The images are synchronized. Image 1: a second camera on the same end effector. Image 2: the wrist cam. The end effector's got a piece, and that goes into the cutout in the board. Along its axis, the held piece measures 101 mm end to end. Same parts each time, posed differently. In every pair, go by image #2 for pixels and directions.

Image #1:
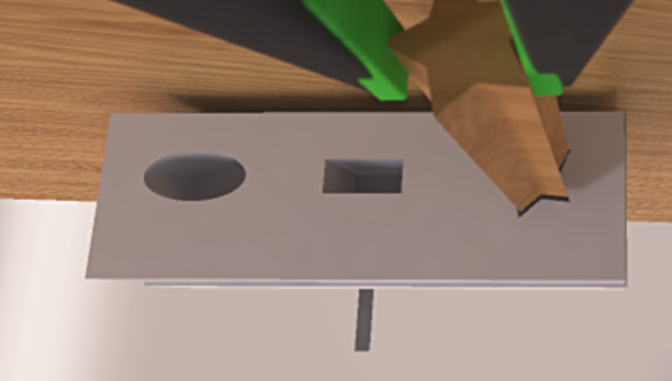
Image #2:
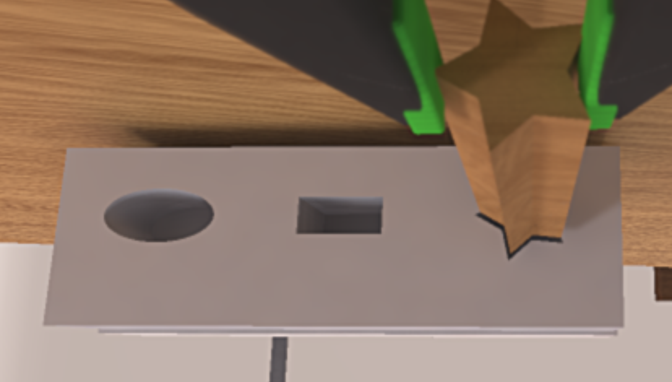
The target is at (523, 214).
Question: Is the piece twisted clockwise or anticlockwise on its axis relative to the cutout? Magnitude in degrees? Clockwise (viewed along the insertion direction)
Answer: 0°

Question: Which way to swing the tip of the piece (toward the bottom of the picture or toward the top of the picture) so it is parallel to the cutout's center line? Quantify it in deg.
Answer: 0°
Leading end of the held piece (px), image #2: (524, 211)
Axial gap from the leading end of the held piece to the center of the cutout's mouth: 2 mm

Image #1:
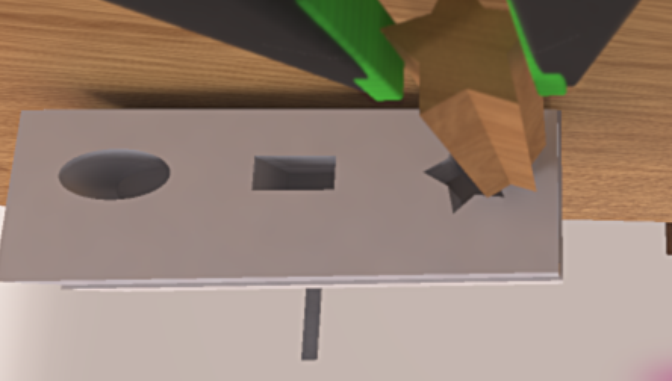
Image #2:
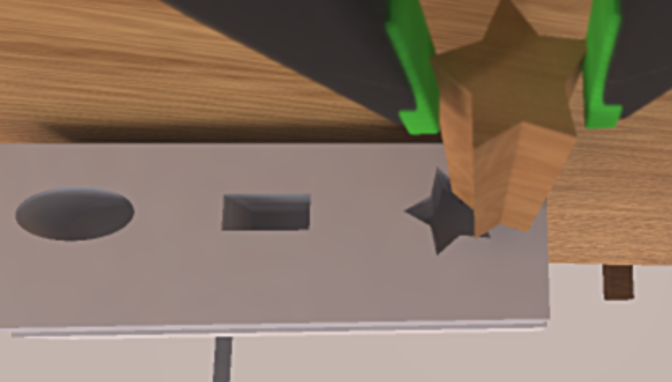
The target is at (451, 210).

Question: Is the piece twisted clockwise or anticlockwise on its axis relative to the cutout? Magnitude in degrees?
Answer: Clockwise, 11°

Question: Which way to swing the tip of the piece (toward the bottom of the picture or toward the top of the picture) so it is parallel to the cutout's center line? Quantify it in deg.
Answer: Down, 2°
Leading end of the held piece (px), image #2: (496, 200)
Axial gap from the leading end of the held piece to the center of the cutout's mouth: 7 mm

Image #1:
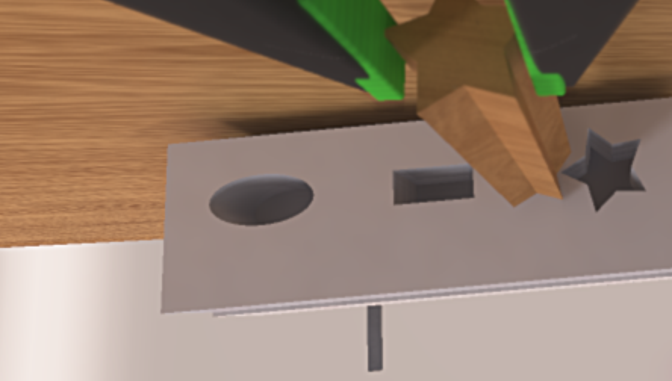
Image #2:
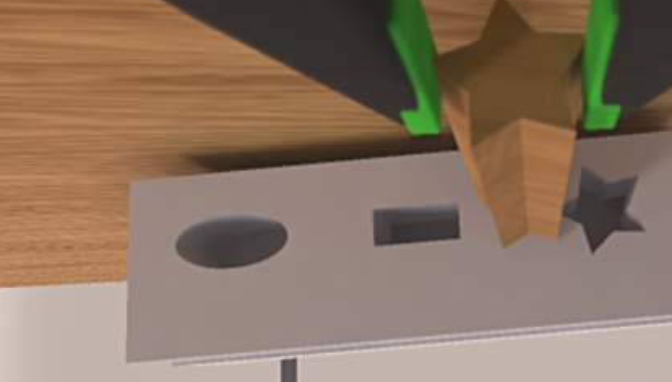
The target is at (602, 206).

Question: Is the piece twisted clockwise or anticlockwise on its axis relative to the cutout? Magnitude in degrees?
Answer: Clockwise, 14°

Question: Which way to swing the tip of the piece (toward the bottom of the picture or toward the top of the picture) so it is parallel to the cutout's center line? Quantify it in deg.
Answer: 0°
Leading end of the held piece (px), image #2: (524, 209)
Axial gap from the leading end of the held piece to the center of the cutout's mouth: 0 mm

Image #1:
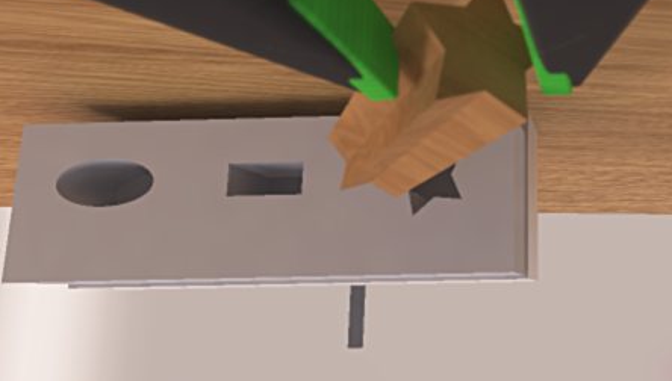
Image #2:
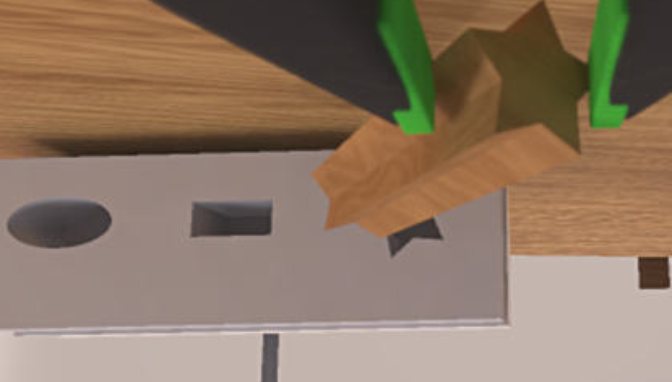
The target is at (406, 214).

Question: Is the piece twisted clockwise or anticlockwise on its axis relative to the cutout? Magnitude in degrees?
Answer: Clockwise, 21°

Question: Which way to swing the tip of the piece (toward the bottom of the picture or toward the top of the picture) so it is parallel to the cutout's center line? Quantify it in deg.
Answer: 0°
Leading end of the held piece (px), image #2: (356, 196)
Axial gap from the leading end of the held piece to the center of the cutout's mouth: 26 mm

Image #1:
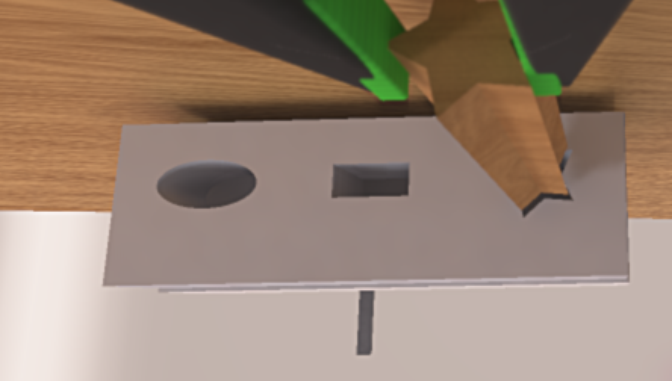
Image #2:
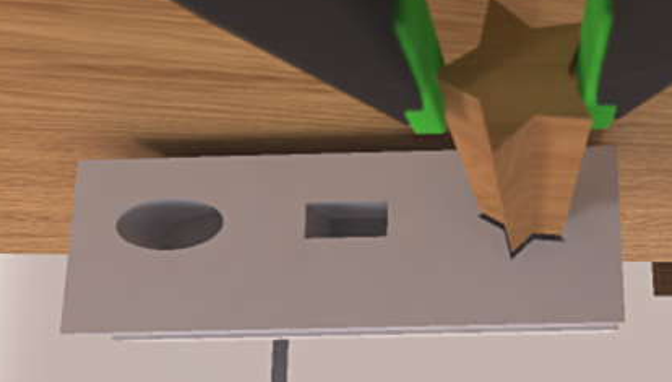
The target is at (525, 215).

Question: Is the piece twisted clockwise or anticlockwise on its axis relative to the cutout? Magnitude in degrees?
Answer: 0°

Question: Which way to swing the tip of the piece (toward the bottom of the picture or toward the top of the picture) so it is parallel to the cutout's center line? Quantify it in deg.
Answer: 0°
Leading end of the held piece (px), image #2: (524, 209)
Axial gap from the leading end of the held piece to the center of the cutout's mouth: 8 mm
